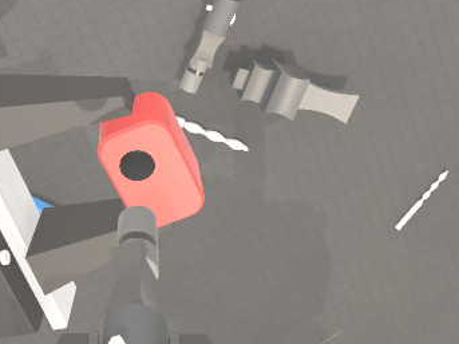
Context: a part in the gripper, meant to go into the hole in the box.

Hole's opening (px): (137, 165)
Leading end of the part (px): (137, 220)
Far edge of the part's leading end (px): (138, 235)
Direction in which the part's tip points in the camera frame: [0.05, -0.40, 0.91]
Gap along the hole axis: 29.7 mm
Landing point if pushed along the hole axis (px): (136, 159)

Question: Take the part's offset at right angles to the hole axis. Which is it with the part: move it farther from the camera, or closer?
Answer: Move it farther from the camera, 2.0 mm.

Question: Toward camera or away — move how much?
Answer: 2.0 mm away from the camera.
